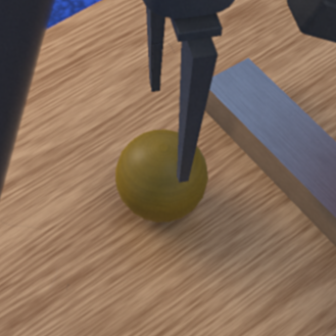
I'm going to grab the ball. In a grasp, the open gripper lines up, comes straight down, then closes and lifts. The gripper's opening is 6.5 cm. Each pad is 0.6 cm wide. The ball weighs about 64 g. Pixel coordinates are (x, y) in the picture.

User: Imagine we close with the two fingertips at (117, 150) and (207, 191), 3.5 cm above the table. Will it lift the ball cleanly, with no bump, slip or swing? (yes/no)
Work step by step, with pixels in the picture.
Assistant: Way in: clear.
The fingers overlap it by 2.4 cm from their tips.
Width at the pads: 5.7 cm
Once gripped, the pads press on it about 10° from head-on.
Weight: about 64 g
Center of mass: (161, 175), 0.0 cm horizontally from the middle of where it's gripped
The pads can hold that.
Answer: yes
